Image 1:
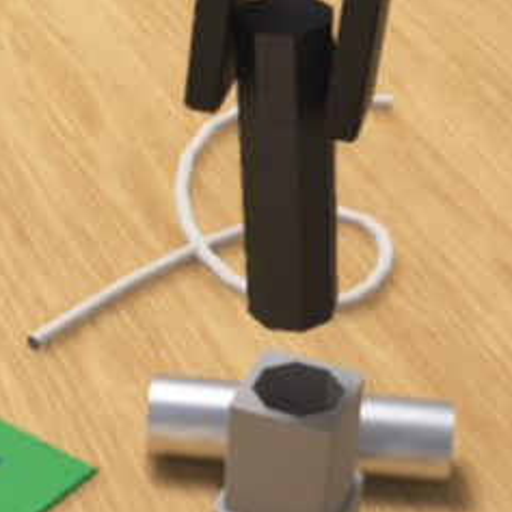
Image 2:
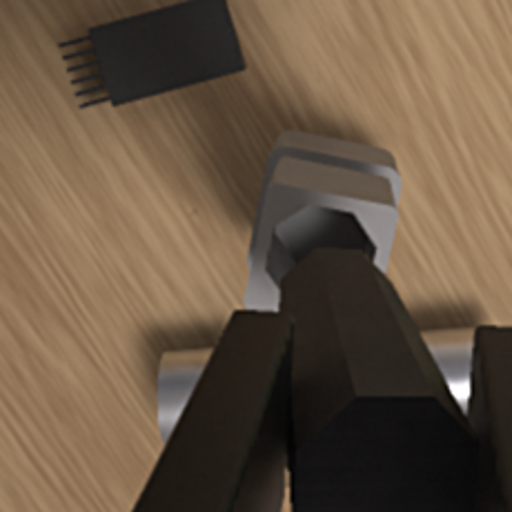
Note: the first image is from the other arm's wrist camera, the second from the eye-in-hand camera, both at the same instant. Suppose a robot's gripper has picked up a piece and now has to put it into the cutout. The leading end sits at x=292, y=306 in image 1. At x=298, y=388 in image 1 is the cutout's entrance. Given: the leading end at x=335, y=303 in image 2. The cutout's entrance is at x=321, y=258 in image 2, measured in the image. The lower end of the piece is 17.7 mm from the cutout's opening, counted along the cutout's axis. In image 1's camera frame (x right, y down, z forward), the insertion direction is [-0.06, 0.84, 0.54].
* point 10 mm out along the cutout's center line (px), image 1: x=301, y=347
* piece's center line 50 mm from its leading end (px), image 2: x=373, y=434
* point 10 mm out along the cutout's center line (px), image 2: x=319, y=275
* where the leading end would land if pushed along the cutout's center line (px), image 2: x=336, y=270
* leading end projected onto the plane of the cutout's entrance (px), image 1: x=287, y=381

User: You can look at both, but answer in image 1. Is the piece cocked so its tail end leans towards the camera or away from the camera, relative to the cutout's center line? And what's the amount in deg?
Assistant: towards, 2°

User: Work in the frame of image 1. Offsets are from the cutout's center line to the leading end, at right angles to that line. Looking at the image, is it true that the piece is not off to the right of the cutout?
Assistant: Yes

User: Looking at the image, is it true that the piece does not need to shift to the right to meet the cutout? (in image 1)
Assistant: No

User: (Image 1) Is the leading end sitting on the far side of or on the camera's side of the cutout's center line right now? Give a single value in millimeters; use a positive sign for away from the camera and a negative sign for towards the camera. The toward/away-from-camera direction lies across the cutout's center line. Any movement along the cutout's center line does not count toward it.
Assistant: 2.3

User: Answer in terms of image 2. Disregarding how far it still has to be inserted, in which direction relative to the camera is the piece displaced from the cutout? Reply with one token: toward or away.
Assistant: away

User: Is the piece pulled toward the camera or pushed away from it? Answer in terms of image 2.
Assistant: pushed

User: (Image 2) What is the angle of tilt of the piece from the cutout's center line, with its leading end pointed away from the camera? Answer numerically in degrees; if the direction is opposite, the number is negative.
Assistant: 3

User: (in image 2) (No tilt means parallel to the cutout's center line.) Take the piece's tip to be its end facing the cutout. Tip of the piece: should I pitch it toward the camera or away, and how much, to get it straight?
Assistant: Toward, 3°
